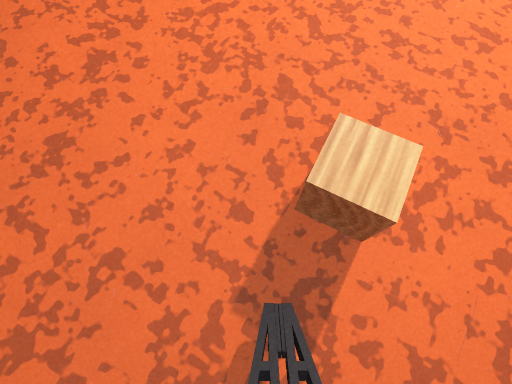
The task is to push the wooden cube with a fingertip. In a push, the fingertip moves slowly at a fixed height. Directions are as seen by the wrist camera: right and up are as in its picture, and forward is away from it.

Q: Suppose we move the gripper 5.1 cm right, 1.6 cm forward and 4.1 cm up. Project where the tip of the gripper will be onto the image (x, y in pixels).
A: (373, 214)

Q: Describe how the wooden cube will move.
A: It slides, and turns counterclockwise by about 30° (seen from above).
